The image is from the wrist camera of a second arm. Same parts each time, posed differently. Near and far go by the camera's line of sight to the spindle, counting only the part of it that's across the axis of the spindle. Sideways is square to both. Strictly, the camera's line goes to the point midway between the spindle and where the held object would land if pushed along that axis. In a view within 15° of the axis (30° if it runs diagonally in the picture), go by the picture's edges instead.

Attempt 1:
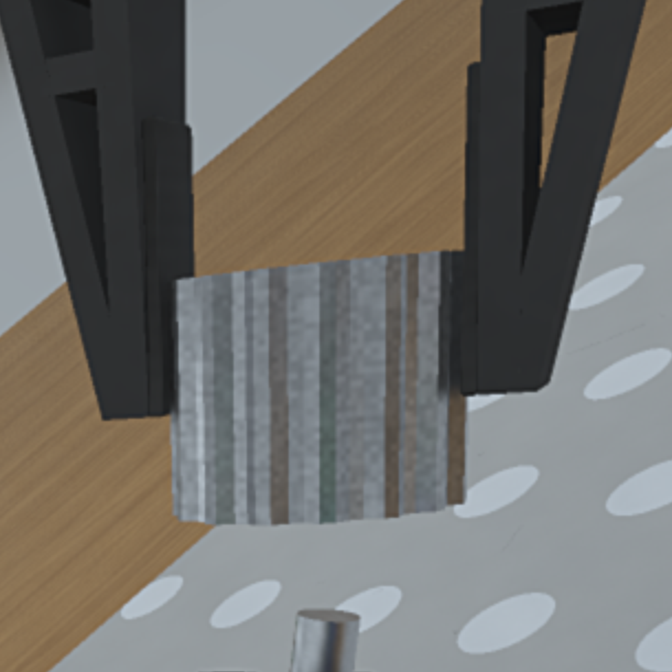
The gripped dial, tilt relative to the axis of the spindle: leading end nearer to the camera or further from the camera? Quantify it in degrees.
nearer, 2°
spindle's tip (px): (328, 615)
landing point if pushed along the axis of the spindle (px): (303, 605)

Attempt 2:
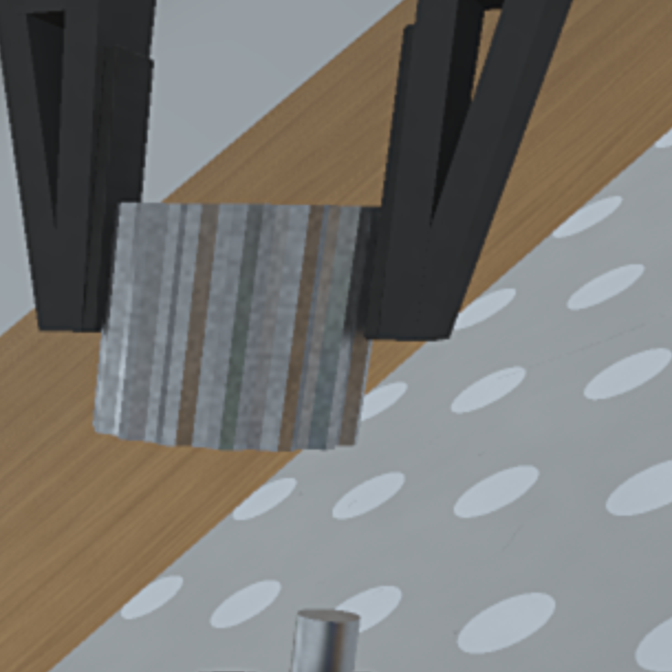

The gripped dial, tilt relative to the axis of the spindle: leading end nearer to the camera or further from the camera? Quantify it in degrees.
further, 1°
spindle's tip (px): (328, 615)
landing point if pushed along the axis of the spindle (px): (208, 577)

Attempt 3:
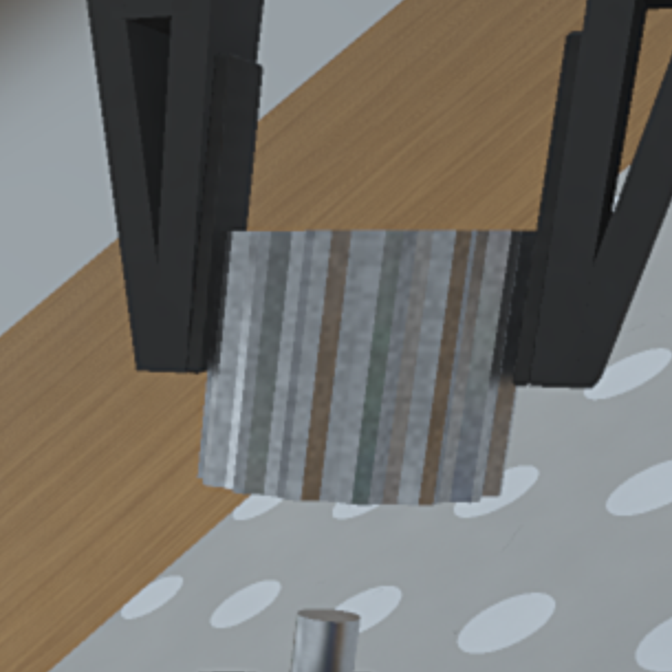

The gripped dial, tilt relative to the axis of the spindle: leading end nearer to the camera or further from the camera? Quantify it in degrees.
0°
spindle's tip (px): (328, 615)
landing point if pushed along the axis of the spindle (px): (328, 615)

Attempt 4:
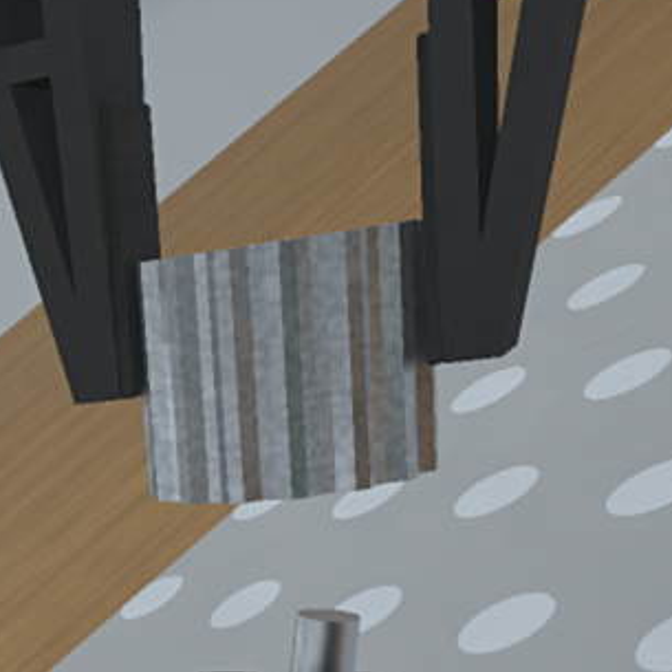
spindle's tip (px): (328, 615)
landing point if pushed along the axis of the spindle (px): (276, 600)

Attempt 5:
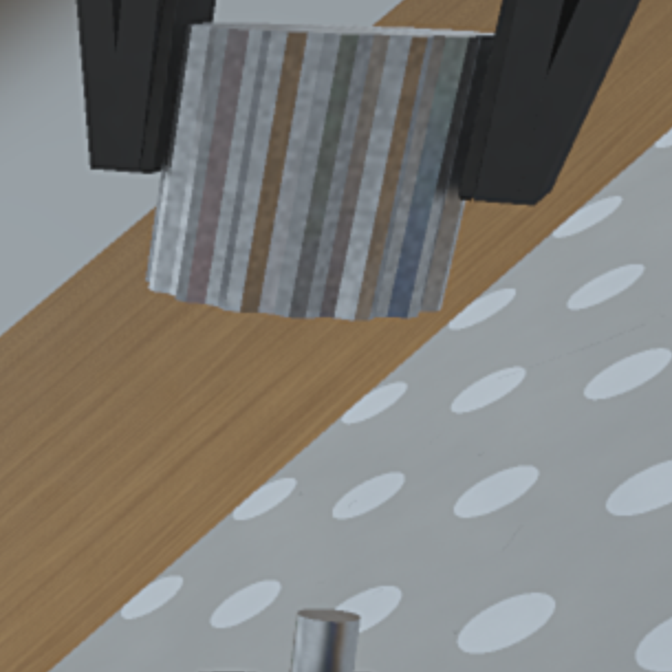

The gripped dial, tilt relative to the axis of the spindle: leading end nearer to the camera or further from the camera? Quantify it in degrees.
further, 8°
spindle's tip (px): (328, 615)
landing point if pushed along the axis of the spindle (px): (256, 601)

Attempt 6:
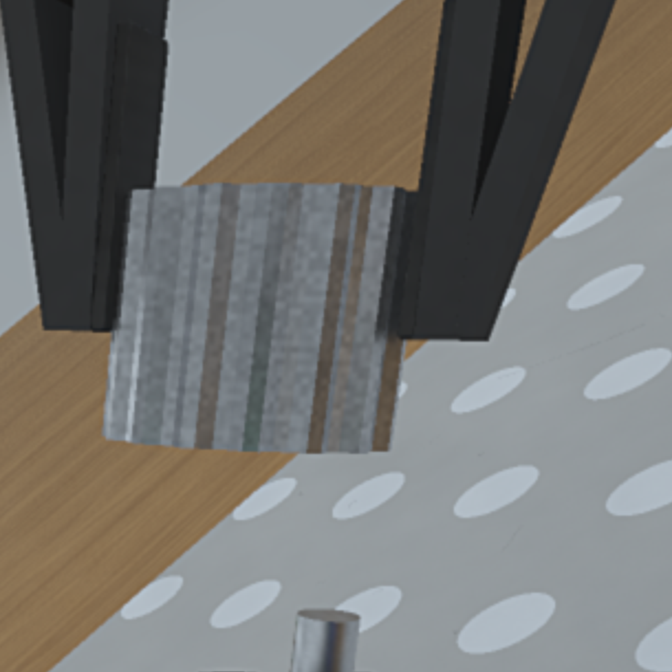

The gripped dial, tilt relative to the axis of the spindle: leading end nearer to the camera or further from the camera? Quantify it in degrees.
nearer, 3°
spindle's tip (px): (328, 615)
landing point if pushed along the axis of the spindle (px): (226, 604)

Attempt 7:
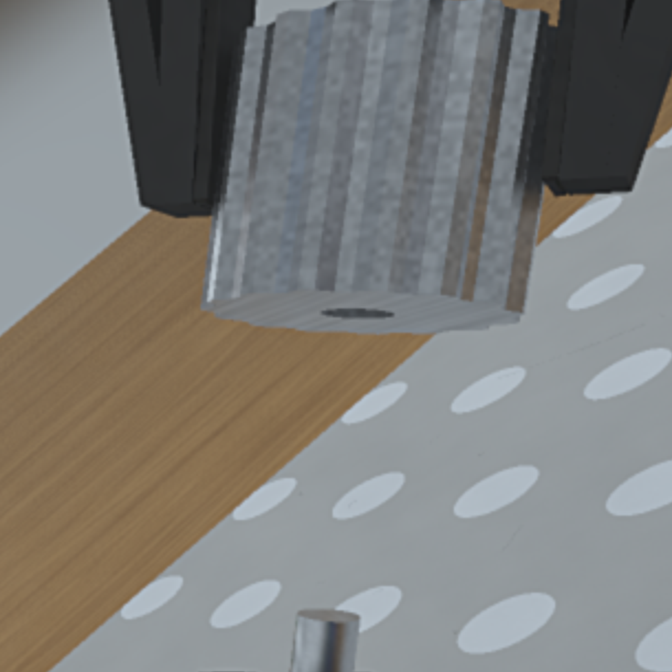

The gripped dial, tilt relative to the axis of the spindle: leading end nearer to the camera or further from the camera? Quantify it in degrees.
nearer, 10°
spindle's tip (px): (328, 615)
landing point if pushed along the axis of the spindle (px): (318, 625)

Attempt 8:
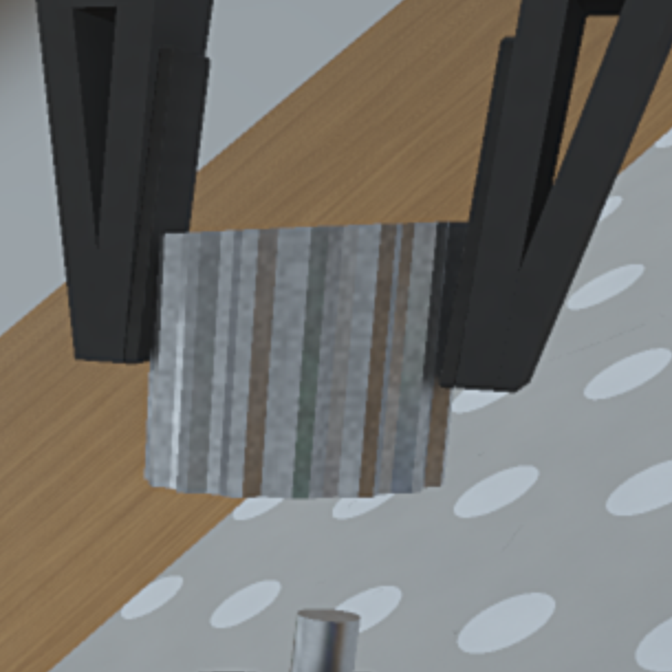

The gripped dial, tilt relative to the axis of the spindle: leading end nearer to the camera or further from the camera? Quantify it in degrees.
0°
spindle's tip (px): (328, 615)
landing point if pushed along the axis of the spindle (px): (274, 613)
